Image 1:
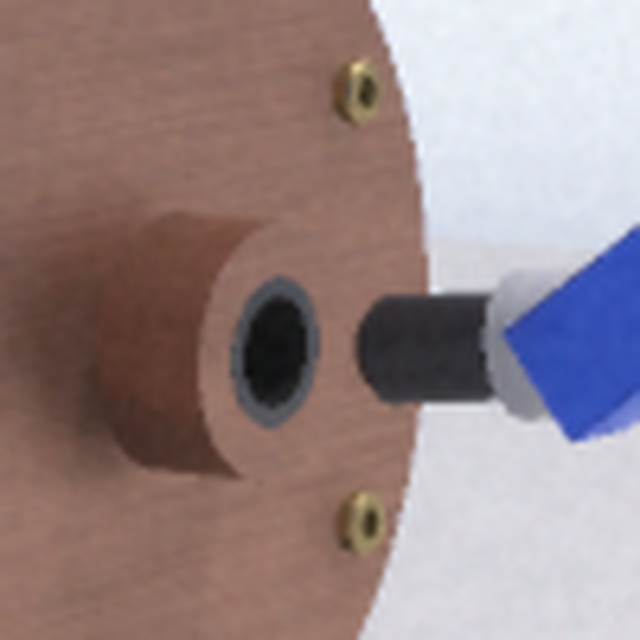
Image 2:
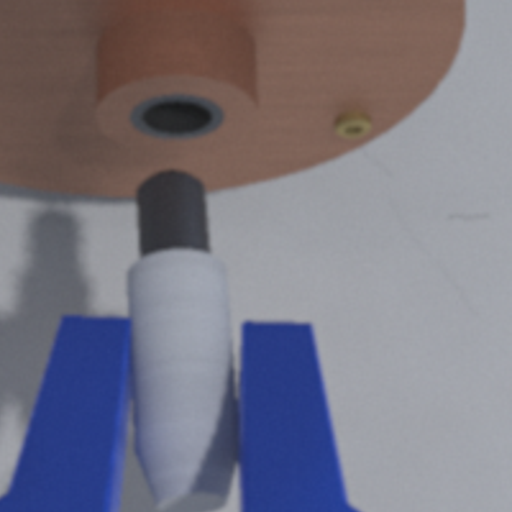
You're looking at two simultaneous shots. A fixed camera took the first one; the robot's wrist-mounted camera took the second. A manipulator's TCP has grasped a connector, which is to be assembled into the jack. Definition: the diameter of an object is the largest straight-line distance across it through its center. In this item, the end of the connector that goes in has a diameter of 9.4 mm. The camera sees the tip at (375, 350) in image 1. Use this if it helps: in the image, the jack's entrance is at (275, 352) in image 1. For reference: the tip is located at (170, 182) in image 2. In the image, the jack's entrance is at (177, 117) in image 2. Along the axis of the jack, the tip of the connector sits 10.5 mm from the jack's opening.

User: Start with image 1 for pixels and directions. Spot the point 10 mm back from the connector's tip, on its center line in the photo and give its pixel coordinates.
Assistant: (481, 346)
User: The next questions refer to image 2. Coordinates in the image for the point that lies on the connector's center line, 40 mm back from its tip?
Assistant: (189, 463)
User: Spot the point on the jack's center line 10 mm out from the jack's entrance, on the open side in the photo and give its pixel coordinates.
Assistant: (178, 183)
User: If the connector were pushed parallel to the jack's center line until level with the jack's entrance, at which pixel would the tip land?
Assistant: (169, 113)
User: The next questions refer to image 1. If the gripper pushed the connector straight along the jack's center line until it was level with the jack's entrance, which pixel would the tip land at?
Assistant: (268, 339)
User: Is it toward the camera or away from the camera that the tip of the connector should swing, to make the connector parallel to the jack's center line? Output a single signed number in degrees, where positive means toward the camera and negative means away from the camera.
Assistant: -1
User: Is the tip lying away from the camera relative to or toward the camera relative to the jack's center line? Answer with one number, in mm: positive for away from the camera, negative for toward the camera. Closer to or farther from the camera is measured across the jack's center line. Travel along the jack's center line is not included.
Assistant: -1.3
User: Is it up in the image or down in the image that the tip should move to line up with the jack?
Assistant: Down
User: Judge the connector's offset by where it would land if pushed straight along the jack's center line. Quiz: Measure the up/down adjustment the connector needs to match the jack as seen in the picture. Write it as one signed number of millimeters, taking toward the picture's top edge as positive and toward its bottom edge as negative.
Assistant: -1.0 mm
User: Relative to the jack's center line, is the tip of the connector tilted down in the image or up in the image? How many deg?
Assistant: Down, 7°
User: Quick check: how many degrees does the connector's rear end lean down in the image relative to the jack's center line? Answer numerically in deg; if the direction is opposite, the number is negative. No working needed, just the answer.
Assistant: -7
